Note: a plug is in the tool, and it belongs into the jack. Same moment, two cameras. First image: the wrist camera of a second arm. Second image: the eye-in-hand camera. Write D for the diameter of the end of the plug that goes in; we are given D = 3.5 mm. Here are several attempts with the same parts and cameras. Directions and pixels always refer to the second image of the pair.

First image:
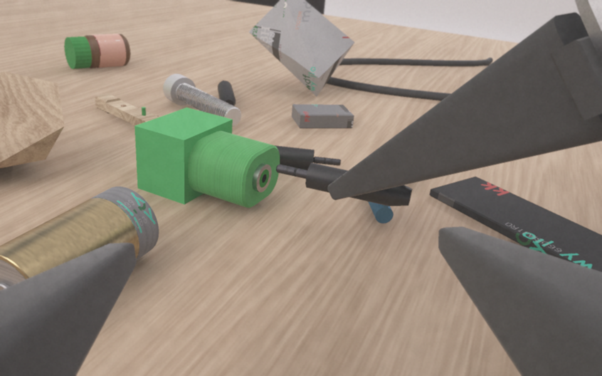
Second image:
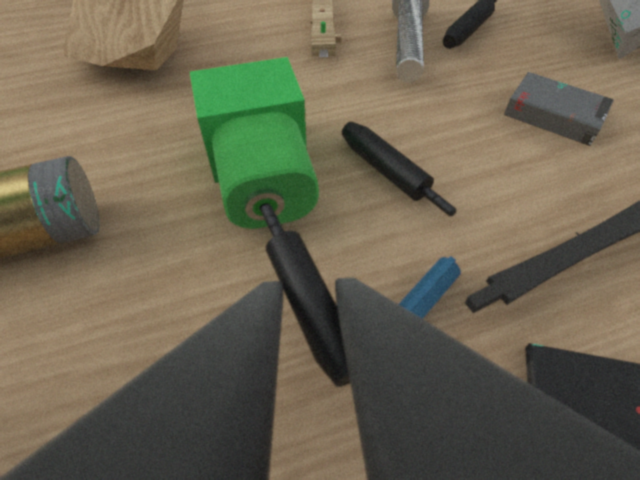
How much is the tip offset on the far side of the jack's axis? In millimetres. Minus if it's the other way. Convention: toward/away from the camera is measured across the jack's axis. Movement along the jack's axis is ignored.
-6.4
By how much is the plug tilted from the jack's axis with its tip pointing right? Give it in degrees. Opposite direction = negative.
-9
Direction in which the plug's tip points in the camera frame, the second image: [-0.40, -0.73, 0.55]

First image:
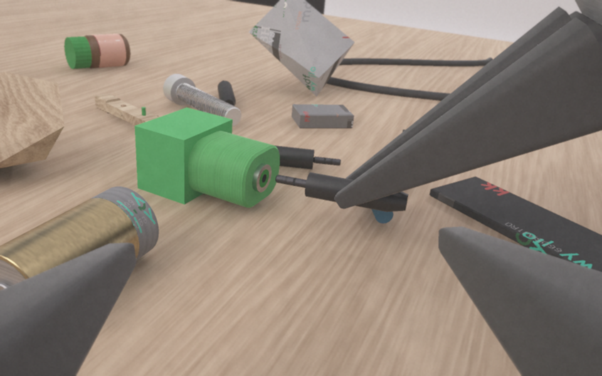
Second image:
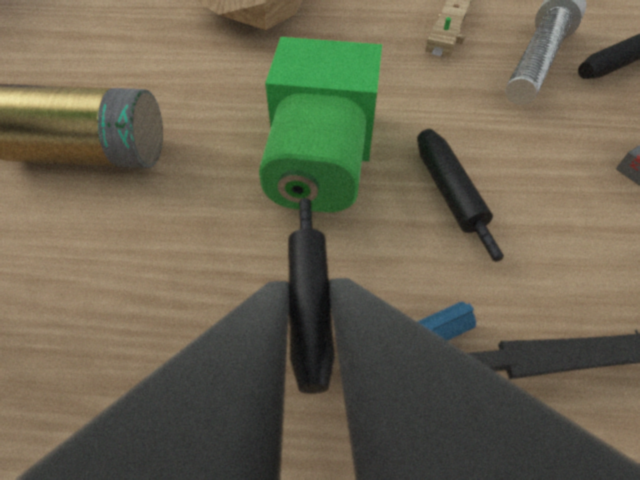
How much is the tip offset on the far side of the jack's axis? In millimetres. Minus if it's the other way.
-0.6
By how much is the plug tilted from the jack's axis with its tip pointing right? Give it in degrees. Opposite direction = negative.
-11
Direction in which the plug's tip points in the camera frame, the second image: [-0.05, -0.81, 0.59]

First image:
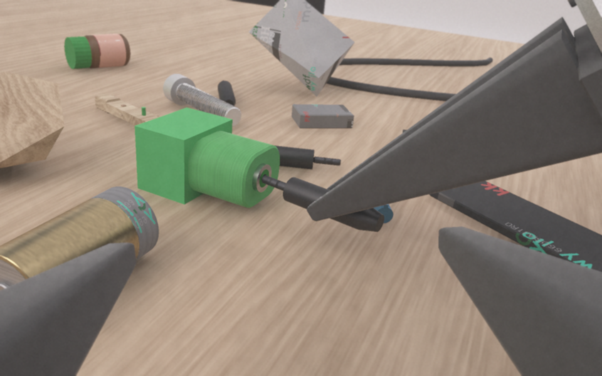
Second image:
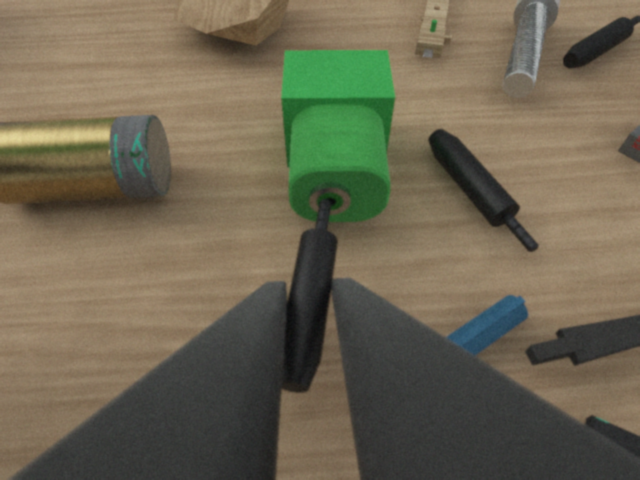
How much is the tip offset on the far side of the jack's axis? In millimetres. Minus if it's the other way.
-0.4
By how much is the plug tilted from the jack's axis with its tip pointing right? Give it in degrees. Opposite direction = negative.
+8
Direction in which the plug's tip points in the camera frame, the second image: [0.14, -0.80, 0.59]

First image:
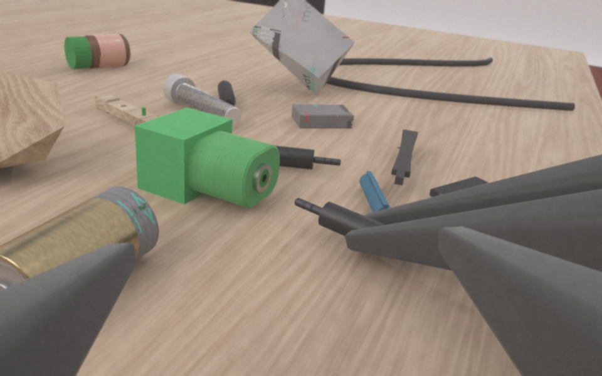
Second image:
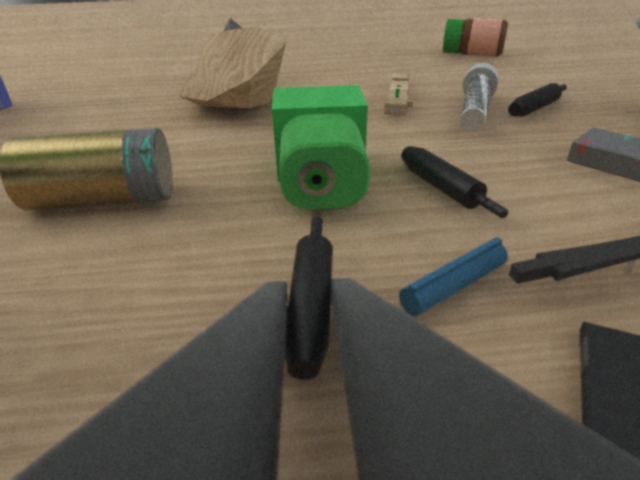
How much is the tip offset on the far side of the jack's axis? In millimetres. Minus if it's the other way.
+5.4
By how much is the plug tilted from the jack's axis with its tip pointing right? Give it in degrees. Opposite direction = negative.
+6
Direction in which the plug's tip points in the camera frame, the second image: [0.05, -0.61, 0.79]
